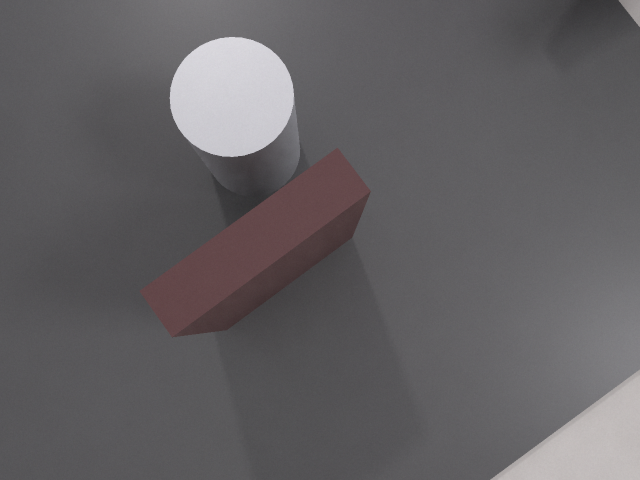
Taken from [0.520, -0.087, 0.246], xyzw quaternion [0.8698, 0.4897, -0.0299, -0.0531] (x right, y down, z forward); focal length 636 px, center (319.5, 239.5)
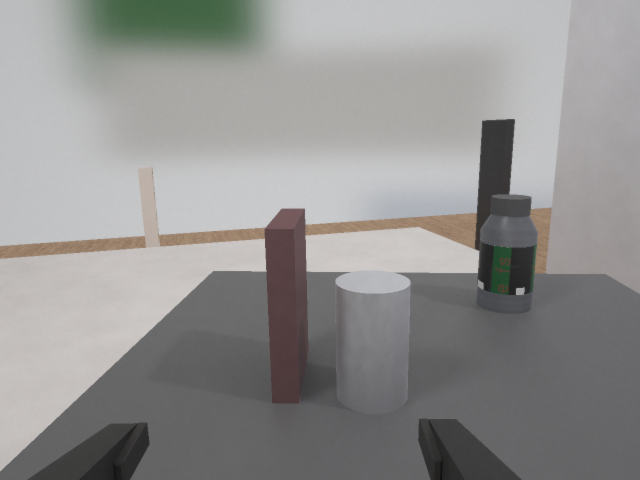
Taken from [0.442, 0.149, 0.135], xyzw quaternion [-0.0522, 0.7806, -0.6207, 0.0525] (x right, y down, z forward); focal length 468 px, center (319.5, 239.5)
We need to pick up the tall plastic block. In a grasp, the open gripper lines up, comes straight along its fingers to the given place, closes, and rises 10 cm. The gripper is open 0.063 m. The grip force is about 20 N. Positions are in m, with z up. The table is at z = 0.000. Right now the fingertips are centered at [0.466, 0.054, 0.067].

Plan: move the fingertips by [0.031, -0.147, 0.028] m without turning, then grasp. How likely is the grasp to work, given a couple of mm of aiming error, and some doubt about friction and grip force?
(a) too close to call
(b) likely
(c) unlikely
b
